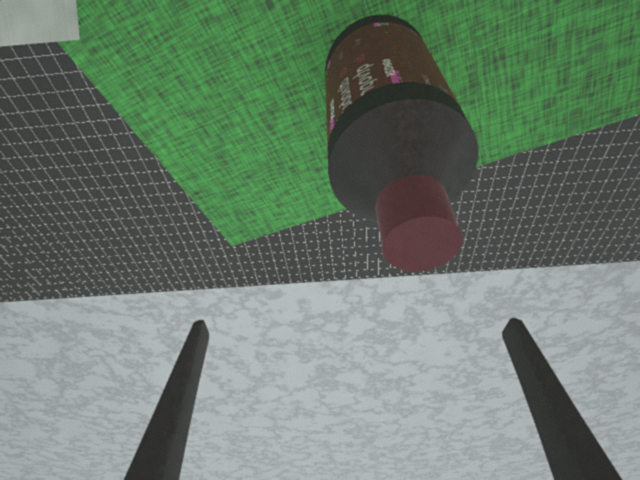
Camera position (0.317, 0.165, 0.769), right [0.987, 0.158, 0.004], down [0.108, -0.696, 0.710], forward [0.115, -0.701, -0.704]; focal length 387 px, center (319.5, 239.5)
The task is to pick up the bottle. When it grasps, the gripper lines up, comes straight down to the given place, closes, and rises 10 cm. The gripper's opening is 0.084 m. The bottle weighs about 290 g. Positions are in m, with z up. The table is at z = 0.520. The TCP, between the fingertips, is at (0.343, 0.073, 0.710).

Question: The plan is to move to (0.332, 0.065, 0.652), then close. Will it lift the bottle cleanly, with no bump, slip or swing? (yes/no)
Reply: no

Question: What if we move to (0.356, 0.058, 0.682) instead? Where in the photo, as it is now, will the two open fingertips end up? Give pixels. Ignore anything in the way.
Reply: (262, 285) and (493, 284)

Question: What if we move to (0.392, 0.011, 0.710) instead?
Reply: (337, 418) and (543, 417)

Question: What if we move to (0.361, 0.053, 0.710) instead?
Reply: (269, 365) and (528, 364)

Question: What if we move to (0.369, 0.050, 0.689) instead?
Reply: (294, 317) and (521, 316)

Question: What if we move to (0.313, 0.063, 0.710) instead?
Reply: (104, 338) and (392, 336)

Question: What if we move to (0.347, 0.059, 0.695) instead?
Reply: (230, 312) and (481, 311)

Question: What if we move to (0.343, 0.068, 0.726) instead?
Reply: (195, 391) and (517, 389)

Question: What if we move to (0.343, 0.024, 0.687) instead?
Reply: (223, 344) and (427, 343)
